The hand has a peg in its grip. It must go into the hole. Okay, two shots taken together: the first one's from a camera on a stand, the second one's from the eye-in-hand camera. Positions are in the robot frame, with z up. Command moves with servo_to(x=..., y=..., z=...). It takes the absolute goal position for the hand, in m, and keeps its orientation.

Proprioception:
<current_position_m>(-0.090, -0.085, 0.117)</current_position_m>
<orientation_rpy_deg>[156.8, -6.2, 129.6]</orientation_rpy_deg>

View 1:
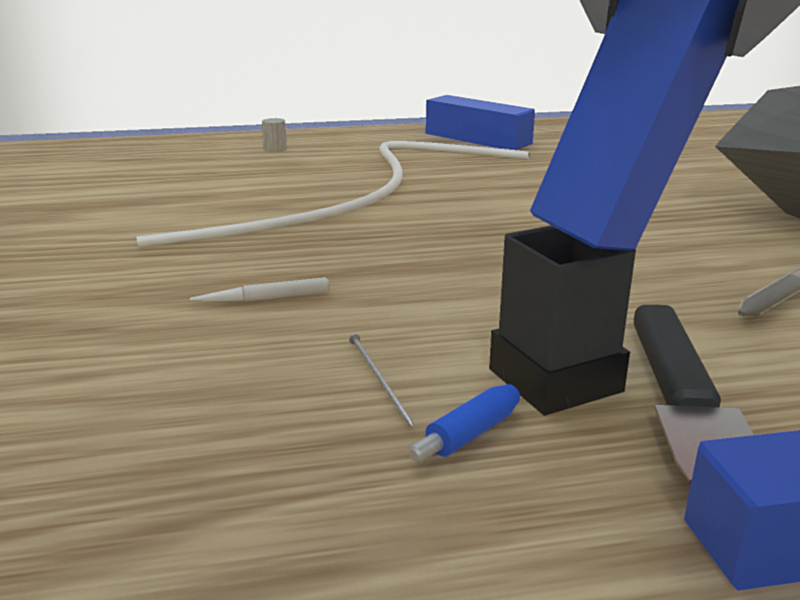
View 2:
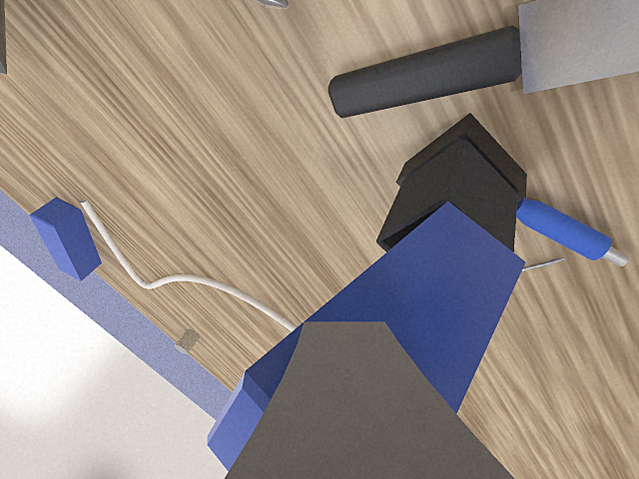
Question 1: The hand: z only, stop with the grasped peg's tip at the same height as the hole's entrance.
servo_to(x=-0.090, y=-0.085, z=0.111)

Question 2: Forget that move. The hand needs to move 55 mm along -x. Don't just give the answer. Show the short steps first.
Now at (-0.090, -0.085, 0.117)
Move by (-0.055, 0.000, 0.000)
x: -0.090 - 0.055 = -0.145
y: -0.085 + 0.000 = -0.085
z: 0.117 + 0.000 = 0.117
=> servo_to(x=-0.145, y=-0.085, z=0.117)
